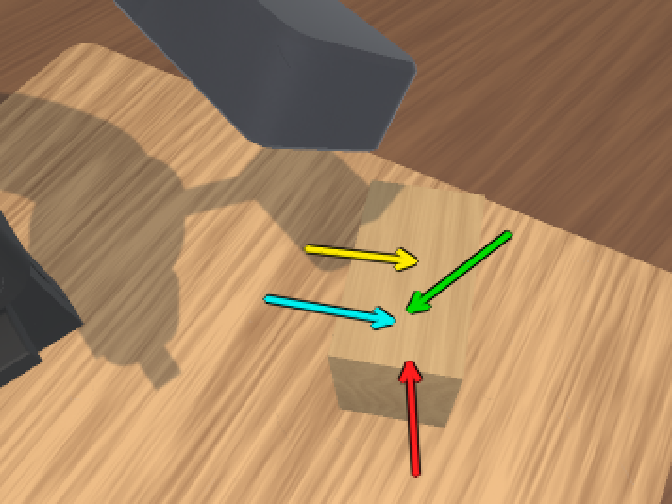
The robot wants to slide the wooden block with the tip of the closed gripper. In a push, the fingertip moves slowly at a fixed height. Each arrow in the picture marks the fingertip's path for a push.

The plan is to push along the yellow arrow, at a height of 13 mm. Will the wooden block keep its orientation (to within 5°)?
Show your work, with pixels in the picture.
The push goes from (307, 248) to (413, 261).
In the picture, it goes mostly right.
The center of mass is at (408, 306). Projected to the push's height, it's at (407, 323).
The push's line passes above the center of mass.
Pushing right, above the center of mass, turns it clockwise.
Answer: No
